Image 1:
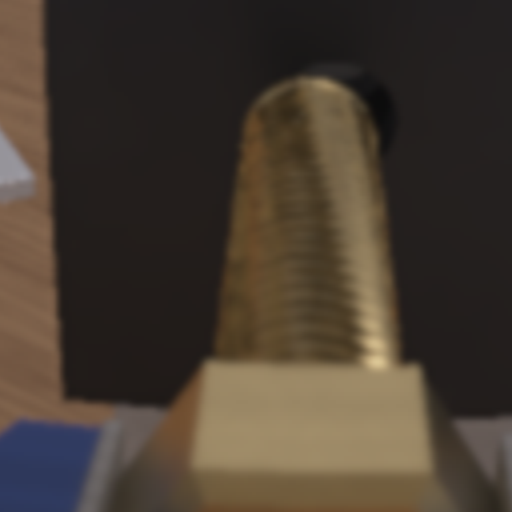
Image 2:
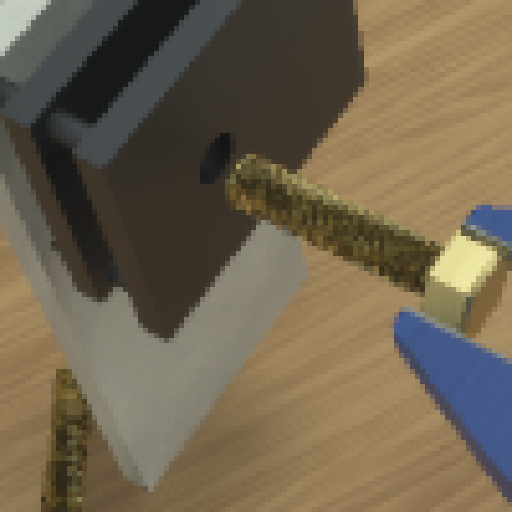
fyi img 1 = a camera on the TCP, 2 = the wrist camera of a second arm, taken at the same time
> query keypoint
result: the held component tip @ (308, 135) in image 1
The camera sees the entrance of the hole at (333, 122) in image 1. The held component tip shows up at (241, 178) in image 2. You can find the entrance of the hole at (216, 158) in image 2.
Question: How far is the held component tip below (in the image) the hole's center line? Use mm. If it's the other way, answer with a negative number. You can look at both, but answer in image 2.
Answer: 1.0

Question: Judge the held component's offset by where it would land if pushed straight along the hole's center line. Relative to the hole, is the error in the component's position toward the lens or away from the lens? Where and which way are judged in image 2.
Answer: Toward the lens
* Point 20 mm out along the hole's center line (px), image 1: (333, 242)
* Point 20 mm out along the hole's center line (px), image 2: (310, 207)
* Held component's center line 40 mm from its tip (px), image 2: (441, 275)
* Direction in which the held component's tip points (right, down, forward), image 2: [-0.88, -0.36, 0.31]
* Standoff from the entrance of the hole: 7.1 mm
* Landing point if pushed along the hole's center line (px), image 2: (208, 160)
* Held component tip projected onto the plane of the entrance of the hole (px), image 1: (310, 99)

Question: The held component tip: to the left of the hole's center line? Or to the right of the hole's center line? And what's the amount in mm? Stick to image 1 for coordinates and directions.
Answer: Left, 1.9 mm

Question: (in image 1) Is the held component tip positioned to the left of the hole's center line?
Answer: Yes
